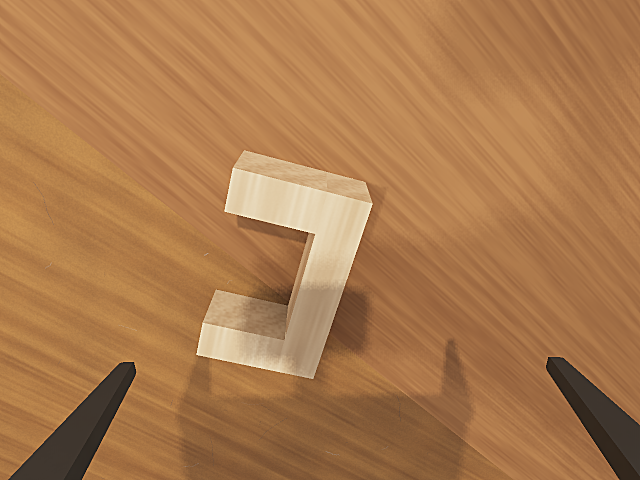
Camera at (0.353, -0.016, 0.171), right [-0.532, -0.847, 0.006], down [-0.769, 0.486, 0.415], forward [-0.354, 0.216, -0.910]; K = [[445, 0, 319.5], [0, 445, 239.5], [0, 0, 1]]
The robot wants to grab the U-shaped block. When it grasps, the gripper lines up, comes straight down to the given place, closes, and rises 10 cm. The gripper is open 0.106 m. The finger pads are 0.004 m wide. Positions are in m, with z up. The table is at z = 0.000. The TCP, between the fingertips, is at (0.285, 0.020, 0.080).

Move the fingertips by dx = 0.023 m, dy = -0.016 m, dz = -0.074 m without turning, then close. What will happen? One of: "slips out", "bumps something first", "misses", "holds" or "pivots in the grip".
slips out

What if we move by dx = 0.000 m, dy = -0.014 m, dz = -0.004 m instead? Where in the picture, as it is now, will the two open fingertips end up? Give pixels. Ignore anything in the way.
(182, 333) and (592, 328)

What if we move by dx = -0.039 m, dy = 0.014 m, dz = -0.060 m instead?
(226, 347) and (479, 344)

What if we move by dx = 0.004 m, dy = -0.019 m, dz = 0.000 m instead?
(182, 325) and (614, 319)
